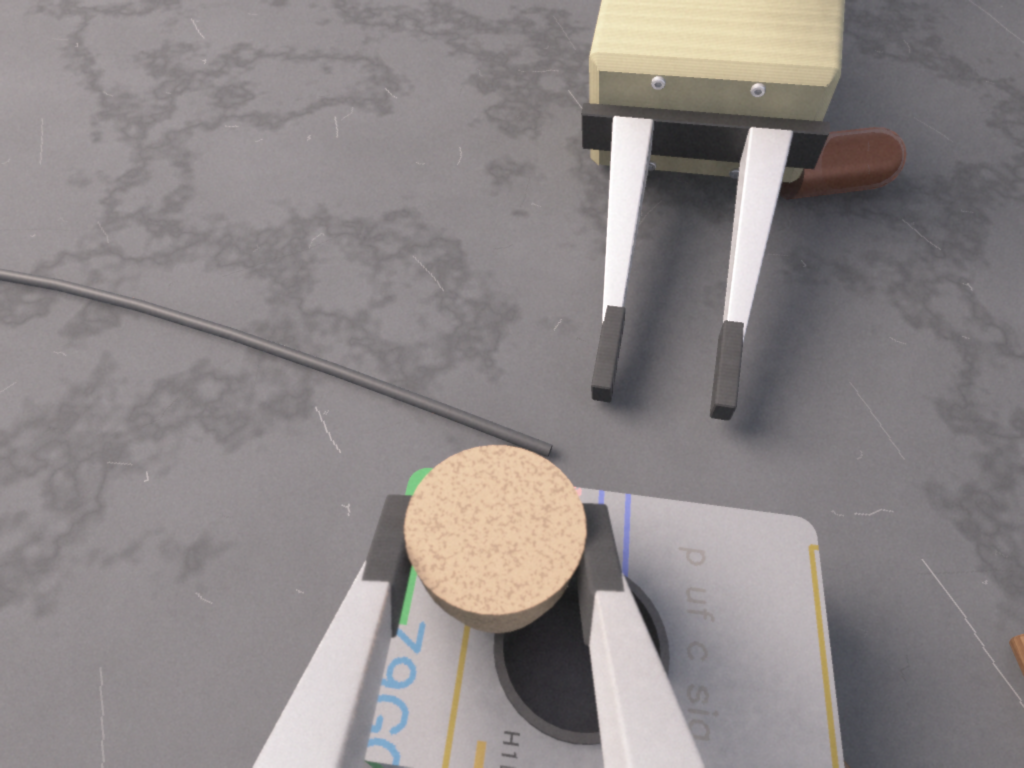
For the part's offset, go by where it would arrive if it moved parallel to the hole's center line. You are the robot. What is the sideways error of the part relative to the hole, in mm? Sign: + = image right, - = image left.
-22 mm

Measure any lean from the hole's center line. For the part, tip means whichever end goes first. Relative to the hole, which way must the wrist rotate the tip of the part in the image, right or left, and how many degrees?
Left, 2 degrees

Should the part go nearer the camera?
Yes

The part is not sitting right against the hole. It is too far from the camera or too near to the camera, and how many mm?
Too far from the camera, by 11 mm.
